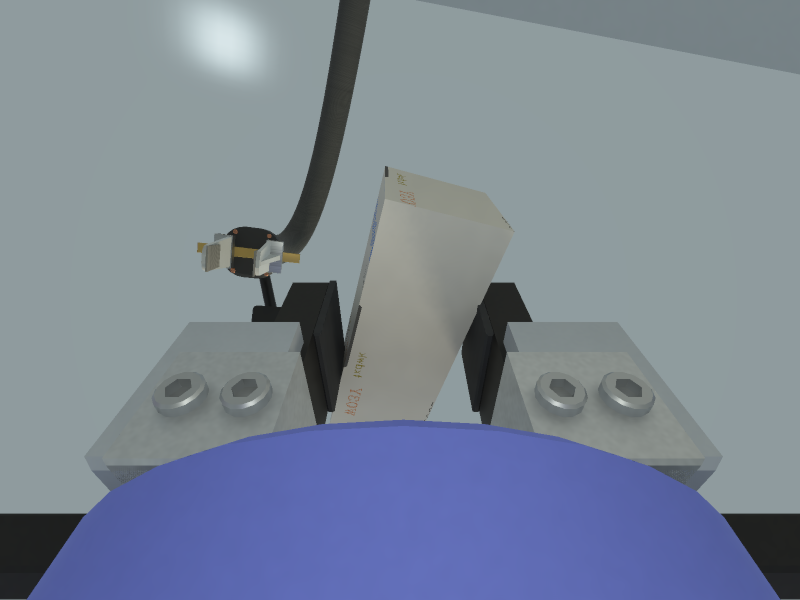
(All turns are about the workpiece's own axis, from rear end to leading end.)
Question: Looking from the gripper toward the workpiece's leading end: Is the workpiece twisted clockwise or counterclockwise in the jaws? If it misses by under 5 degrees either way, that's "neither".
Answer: clockwise
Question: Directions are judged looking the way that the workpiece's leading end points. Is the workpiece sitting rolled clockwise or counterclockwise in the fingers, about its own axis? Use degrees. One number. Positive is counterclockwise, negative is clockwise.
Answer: -15
